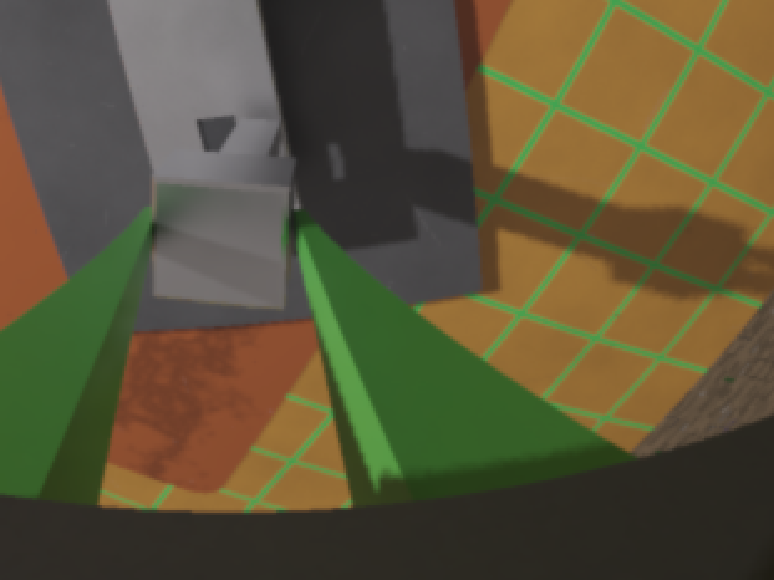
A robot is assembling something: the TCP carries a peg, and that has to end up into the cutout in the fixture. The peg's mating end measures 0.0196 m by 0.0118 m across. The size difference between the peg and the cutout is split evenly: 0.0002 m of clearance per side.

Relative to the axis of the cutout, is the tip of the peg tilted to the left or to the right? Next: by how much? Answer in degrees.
right, 4°
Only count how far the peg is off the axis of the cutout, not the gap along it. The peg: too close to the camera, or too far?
Too close
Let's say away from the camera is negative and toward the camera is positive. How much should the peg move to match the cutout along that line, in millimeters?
-5.8 mm
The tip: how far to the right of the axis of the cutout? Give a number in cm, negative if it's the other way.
1.14
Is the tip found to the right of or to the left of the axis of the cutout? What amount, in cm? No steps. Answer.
right, 1.14 cm
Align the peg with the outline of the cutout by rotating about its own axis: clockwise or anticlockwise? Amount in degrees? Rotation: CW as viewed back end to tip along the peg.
anticlockwise, 12°
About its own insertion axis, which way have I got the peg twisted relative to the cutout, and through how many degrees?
Clockwise, through 12 degrees.
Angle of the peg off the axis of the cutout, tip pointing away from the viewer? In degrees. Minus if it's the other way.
10
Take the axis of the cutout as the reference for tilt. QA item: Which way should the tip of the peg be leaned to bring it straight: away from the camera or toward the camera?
The tip should be leaned 10° toward the camera.
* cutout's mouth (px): (221, 146)
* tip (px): (259, 151)
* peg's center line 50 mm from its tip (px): (233, 210)
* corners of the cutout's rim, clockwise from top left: (195, 120), (234, 114), (247, 171), (210, 176)
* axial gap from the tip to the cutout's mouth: 0.85 cm
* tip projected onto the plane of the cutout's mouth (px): (262, 139)
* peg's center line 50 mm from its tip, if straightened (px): (240, 245)
